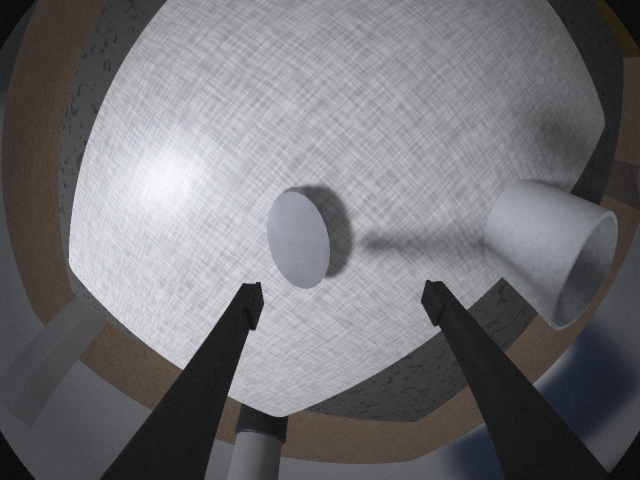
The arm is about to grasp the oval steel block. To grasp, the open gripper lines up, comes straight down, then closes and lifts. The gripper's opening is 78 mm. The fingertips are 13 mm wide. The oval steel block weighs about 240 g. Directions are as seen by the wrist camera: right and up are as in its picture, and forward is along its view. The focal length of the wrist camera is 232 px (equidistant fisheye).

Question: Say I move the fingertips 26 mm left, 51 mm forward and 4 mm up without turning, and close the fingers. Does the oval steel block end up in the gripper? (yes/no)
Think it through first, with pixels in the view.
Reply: Open fingertips: (244, 269) and (356, 270)
Their height above the table: 9 mm
Way in: clear.
The fingers overlap it by 7 mm from their tips.
Width at the pads: 32 mm
Once gripped, the pads press on it about 20° from head-on.
Weight: about 240 g
Center of mass: (299, 239), 22 mm horizontally from the middle of where it's gripped
The pads can hold that.
Answer: yes

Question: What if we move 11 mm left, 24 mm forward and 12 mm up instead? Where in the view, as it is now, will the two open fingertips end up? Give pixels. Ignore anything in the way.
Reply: (253, 262) and (388, 261)

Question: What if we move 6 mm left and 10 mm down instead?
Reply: (252, 312) and (411, 310)

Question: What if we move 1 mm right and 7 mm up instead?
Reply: (265, 277) and (426, 276)

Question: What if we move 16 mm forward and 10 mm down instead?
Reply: (270, 303) and (410, 302)
